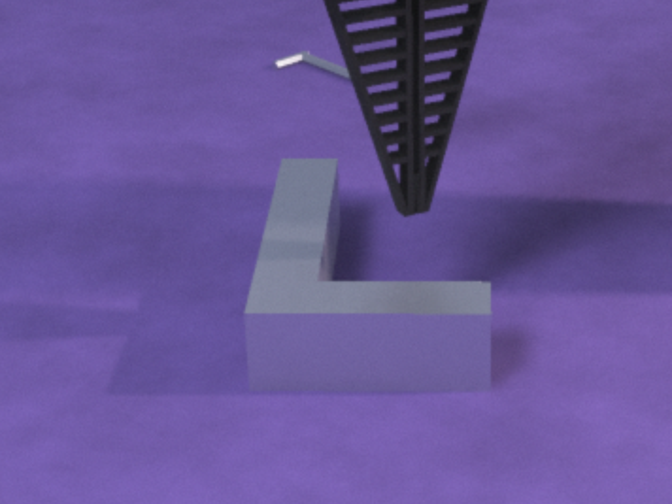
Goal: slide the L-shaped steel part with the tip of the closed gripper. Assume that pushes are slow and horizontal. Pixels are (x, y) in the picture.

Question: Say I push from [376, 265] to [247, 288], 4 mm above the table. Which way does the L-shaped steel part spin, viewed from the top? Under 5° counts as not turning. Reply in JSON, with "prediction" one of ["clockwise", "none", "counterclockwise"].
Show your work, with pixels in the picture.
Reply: In the picture, it goes mostly left.
The center of mass is at [329, 286]. Projected to the push's height, it's at [330, 314].
The push's line passes above the center of mass.
Pushing left, above the center of mass, turns it counterclockwise.
Answer: {"prediction": "counterclockwise"}
